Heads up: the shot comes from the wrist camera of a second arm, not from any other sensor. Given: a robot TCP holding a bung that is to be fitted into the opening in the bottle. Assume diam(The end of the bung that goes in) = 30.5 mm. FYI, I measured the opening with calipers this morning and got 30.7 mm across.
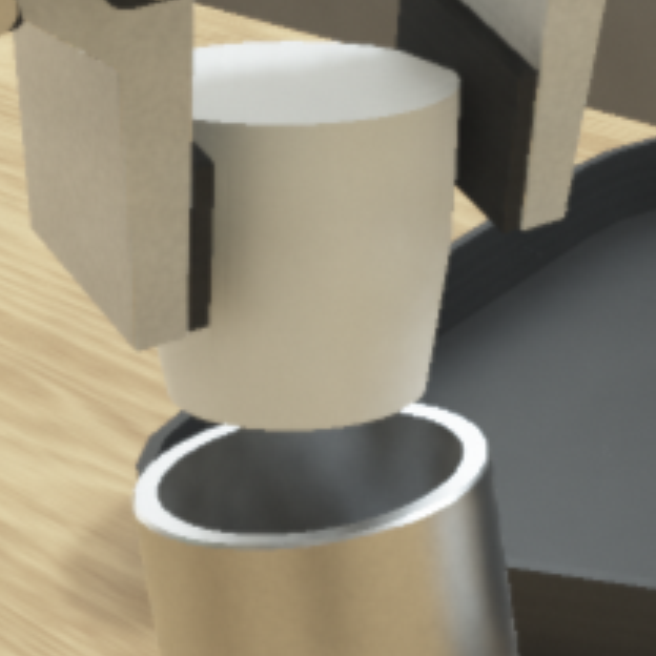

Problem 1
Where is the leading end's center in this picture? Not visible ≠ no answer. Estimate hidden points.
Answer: (297, 385)
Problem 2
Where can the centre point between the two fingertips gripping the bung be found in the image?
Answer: (303, 221)
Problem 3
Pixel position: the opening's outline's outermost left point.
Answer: (156, 493)
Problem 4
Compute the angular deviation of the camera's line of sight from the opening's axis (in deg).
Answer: 68
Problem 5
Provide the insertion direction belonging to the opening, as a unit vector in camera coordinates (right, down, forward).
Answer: [0.08, 0.91, 0.41]
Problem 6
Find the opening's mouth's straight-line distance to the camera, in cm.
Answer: 29.5 cm
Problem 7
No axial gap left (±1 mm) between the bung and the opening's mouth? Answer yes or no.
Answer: no
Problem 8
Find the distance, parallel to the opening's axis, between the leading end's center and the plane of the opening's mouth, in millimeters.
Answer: 8.9 mm
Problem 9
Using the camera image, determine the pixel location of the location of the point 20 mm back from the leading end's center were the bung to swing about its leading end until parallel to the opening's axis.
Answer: (266, 191)
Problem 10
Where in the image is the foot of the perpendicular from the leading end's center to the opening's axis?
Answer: (297, 385)
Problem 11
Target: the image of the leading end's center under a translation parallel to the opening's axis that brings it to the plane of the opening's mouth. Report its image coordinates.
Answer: (311, 468)
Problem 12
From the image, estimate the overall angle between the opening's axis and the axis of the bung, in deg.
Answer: 7
